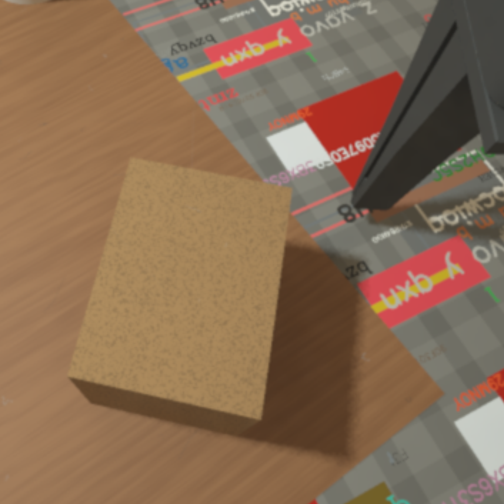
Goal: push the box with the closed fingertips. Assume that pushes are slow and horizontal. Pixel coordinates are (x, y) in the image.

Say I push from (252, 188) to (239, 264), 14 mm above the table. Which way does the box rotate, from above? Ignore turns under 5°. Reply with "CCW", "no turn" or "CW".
CW
